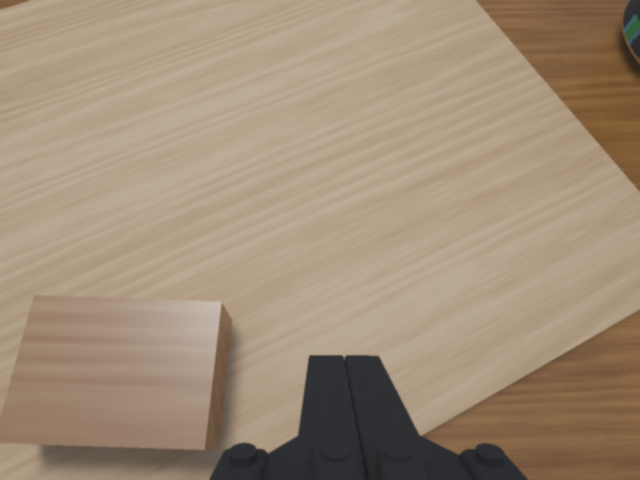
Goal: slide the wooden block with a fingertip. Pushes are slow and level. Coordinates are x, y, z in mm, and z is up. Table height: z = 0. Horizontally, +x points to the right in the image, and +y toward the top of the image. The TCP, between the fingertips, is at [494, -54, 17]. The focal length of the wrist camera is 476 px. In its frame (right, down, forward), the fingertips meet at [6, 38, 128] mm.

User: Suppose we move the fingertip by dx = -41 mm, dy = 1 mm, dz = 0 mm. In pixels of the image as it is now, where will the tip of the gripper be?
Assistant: [189, 374]

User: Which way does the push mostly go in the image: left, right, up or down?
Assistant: left

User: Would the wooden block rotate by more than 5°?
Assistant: No.

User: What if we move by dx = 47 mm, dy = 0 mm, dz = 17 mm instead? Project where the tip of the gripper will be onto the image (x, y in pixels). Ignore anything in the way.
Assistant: [545, 372]
